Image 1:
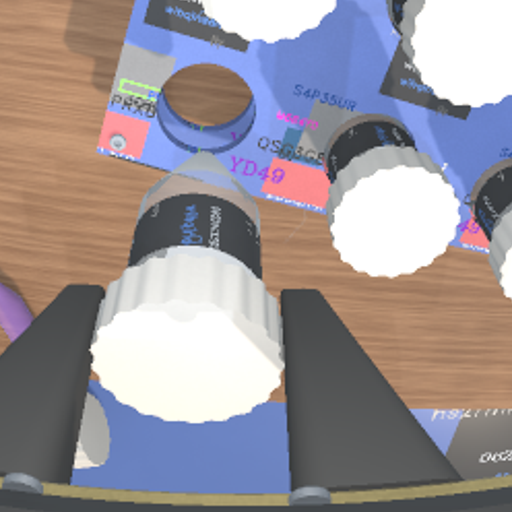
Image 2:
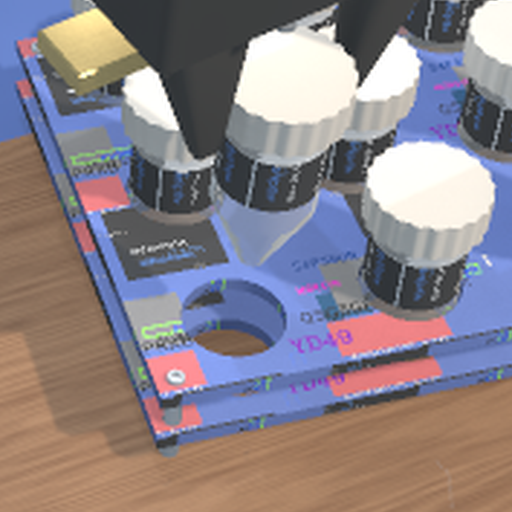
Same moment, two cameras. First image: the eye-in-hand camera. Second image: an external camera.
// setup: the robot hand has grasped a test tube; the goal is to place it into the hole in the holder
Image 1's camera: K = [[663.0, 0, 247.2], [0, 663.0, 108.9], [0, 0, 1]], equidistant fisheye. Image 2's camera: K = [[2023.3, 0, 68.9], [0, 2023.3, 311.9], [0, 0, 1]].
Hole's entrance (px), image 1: (205, 110)
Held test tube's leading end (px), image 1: (204, 162)
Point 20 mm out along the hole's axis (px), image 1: (202, 141)
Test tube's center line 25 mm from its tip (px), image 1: (198, 224)
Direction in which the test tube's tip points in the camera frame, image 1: [-0.01, -0.46, 0.89]
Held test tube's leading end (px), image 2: (251, 256)
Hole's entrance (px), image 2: (233, 317)
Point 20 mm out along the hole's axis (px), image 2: (240, 264)
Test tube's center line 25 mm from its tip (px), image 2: (264, 190)
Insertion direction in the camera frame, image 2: [-0.02, 0.68, 0.73]
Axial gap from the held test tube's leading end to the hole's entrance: 25.2 mm
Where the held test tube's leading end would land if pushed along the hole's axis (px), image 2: (242, 323)
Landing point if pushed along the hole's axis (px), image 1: (207, 120)
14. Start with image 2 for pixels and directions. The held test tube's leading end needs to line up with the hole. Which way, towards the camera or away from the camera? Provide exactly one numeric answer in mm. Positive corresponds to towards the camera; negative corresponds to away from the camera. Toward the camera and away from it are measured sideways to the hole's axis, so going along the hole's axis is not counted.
-2.0
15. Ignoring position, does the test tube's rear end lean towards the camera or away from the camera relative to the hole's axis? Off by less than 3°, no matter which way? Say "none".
Towards
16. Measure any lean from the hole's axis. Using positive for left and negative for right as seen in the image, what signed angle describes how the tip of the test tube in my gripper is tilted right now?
3°
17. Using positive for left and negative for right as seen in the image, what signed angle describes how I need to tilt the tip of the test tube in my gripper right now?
-3°
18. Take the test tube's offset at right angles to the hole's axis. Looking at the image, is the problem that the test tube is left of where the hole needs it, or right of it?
It's right of it.
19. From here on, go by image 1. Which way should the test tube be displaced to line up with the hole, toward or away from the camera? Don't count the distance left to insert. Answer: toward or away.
toward
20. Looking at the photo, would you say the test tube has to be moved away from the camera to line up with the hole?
No
